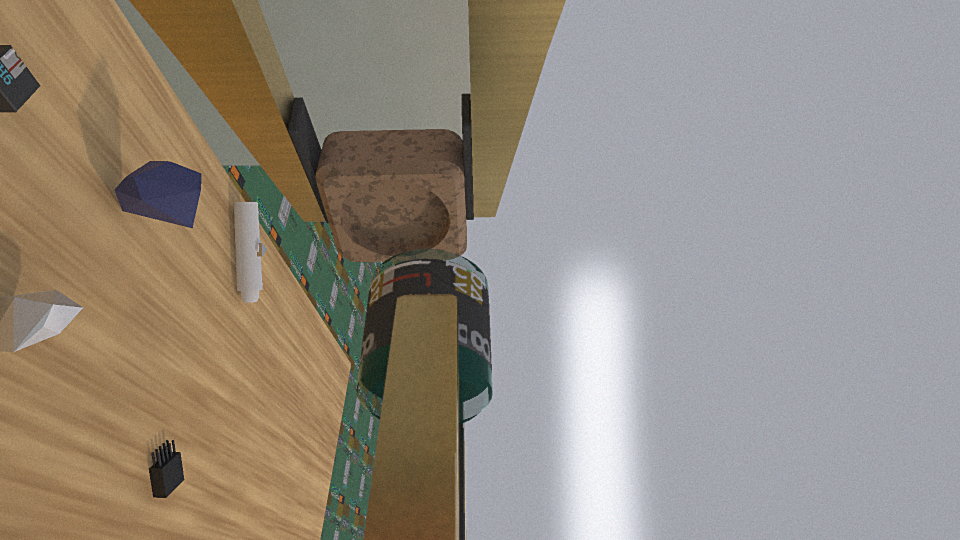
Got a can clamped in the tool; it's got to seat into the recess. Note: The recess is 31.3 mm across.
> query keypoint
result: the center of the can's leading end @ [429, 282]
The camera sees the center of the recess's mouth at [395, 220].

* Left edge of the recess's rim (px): [339, 216]
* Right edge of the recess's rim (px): [449, 225]
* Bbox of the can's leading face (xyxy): [379, 249, 479, 312]
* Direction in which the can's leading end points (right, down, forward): [-0.02, -0.76, 0.65]
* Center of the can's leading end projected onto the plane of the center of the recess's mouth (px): [433, 198]
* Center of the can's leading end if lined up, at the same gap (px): [387, 304]
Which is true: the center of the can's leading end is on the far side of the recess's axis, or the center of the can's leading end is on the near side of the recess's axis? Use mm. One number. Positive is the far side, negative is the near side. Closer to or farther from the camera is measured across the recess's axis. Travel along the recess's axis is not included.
-10.0
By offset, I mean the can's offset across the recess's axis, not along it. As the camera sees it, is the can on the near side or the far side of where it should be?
the near side
